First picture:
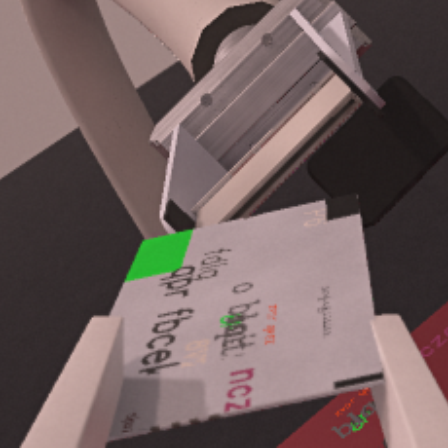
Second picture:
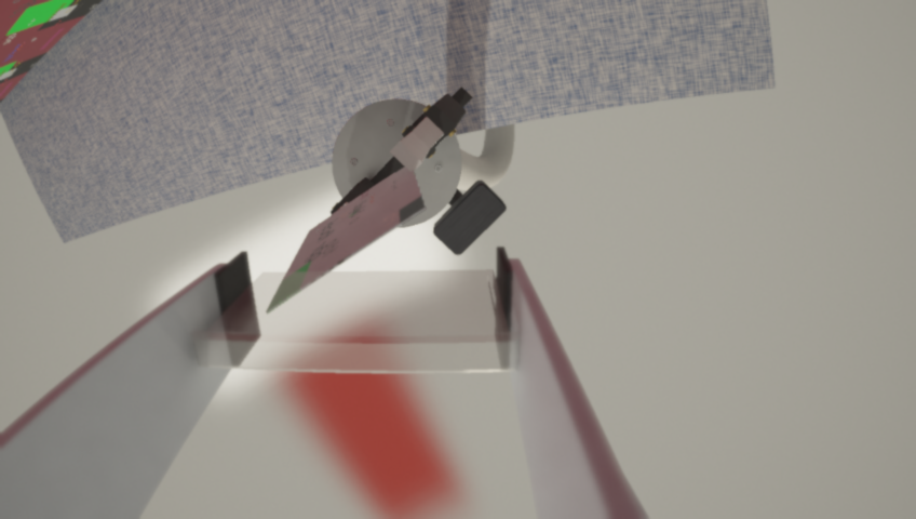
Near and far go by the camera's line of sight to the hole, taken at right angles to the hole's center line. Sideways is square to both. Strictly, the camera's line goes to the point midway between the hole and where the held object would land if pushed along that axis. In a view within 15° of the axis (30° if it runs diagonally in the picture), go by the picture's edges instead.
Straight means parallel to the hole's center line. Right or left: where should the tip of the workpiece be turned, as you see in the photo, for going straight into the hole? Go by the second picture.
left
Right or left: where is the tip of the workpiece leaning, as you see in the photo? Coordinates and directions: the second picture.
right
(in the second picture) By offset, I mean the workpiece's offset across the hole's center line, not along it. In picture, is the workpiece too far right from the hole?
No
